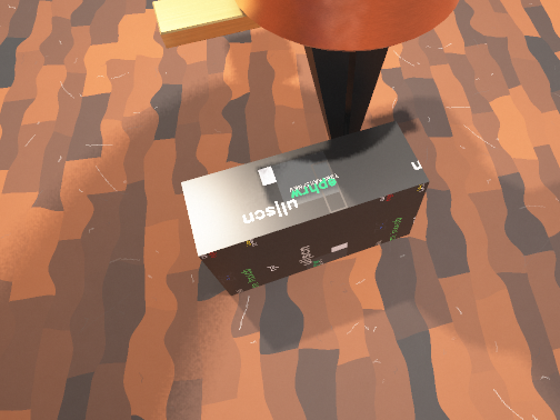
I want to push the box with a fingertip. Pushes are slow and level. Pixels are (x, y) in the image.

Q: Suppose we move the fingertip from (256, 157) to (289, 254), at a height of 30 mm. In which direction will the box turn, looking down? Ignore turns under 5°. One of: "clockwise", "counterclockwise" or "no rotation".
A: counterclockwise
